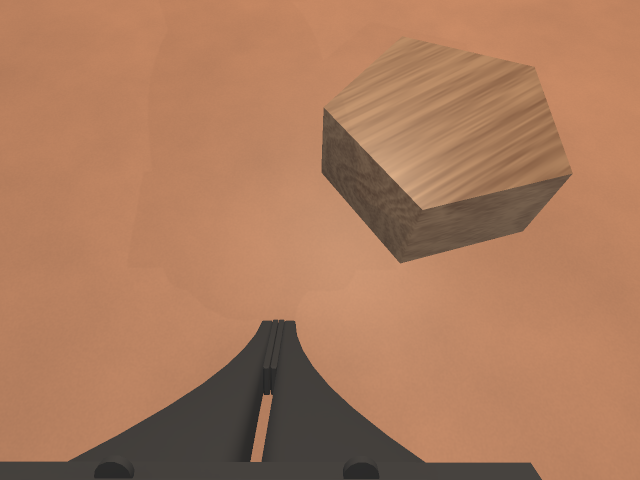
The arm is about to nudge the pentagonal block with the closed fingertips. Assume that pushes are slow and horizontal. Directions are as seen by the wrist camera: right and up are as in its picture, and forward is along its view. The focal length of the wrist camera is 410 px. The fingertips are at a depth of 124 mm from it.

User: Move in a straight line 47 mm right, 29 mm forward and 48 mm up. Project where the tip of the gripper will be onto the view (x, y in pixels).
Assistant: (412, 185)

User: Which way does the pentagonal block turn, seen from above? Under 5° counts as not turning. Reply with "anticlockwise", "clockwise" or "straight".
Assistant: straight

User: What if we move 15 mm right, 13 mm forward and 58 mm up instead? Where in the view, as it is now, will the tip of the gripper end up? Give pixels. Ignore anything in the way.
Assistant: (328, 147)
